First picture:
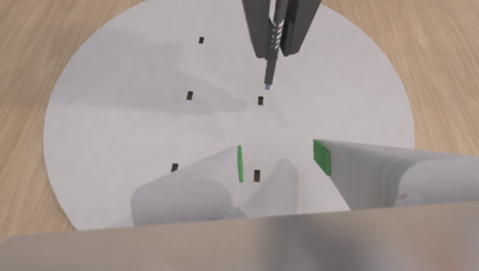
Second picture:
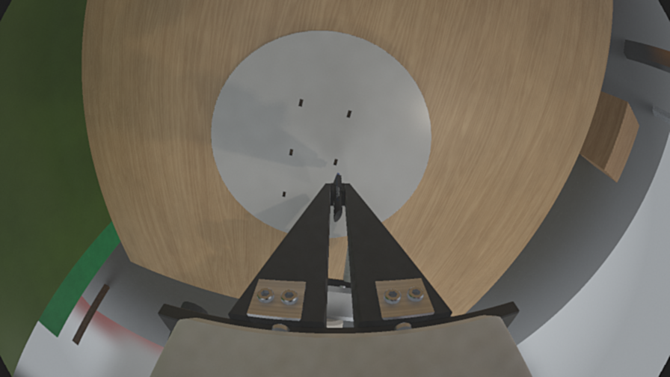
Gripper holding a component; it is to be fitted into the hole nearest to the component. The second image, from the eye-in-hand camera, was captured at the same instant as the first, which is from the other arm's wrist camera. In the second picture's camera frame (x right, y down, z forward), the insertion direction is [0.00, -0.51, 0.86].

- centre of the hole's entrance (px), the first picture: (260,100)
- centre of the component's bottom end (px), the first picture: (267,85)
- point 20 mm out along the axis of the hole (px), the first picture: (263,77)
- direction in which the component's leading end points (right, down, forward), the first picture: [-0.02, 0.49, 0.87]
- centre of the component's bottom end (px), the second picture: (337,175)
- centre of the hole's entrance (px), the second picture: (335,162)
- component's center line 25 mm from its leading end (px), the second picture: (337,190)
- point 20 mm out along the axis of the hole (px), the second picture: (335,171)
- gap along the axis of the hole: 18 mm
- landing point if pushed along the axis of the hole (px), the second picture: (337,166)
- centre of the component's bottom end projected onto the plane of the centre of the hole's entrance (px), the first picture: (264,106)
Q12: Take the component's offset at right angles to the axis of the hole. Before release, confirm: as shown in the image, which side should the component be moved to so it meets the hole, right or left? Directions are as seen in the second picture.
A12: Left
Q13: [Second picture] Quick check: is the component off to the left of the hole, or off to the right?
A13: It's off to the right.
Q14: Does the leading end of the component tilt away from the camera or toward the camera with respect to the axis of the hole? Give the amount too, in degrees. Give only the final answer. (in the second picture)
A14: 0.0°
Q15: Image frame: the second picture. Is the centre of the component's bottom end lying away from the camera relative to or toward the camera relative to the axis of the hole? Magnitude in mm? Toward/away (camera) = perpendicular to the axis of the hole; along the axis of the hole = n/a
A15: away, 4 mm
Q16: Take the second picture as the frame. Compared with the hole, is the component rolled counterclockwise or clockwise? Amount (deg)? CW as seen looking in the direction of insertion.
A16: Hard to tell from this view: probably between 30.0° clockwise and 1.0° clockwise. A closer look or another angle would help.
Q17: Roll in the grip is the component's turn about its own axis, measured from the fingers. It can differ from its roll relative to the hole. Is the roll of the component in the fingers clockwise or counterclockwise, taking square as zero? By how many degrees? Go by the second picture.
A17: Unclear from this view: somewhere between 31.0° clockwise and 2.0° clockwise. I'd look again from closer, or from another side.
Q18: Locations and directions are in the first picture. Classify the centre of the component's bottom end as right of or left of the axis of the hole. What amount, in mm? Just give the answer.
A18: right, 3 mm
